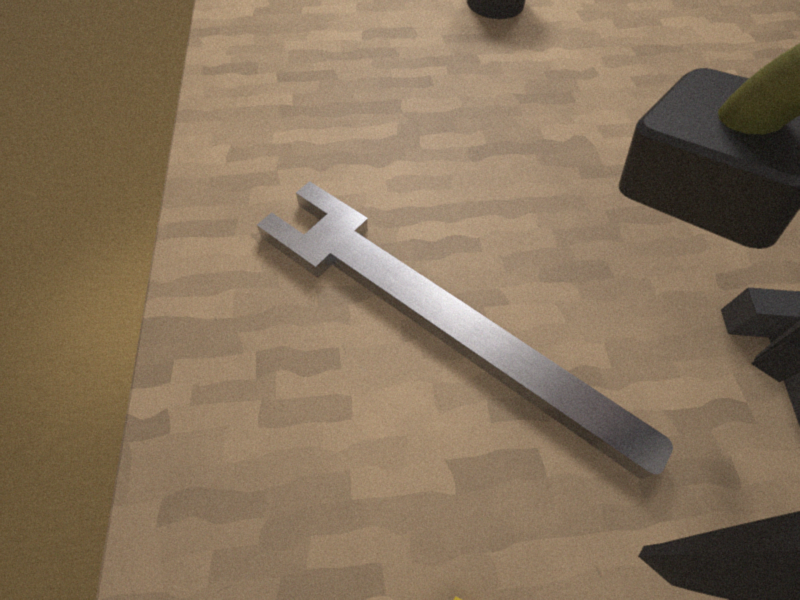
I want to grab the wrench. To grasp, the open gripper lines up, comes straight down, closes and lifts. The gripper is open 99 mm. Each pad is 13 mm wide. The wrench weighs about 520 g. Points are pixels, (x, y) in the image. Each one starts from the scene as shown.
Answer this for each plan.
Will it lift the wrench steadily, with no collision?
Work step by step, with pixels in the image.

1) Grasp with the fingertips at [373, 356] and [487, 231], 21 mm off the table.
Way in: clear.
Between the pads: nothing. They close 9 mm short of it.
Answer: No.

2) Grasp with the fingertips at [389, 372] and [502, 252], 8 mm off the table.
Way in: clear.
The fingers overlap it by 4 mm from their tips.
Width at the pads: 20 mm
Once gripped, the pads press on it head-on.
Weight: about 520 g
Center of mass: [431, 307], 9 mm horizontally from the middle of where it's gripped
The pads can hold that.
Answer: Yes.

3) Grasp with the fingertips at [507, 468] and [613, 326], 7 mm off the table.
Way in: clear.
The fingers overlap it by 5 mm from their tips.
Width at the pads: 21 mm
Once gripped, the pads press on it about 5° from head-on.
Weight: about 520 g
Center of mass: [431, 307], 80 mm horizontally from the middle of where it's gripped
That's more twist than the pads can resist.
Answer: No.

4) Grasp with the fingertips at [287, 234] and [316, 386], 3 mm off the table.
Way in: a finger hits the wrench at [273, 224].
Answer: No.

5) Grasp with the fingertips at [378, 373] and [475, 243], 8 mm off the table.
Way in: clear.
The fingers overlap it by 4 mm from their tips.
Width at the pads: 21 mm
Once gripped, the pads press on it head-on.
Weight: about 520 g
Center of mass: [431, 307], 1 mm horizontally from the middle of where it's gripped
The pads can hold that.
Answer: Yes.
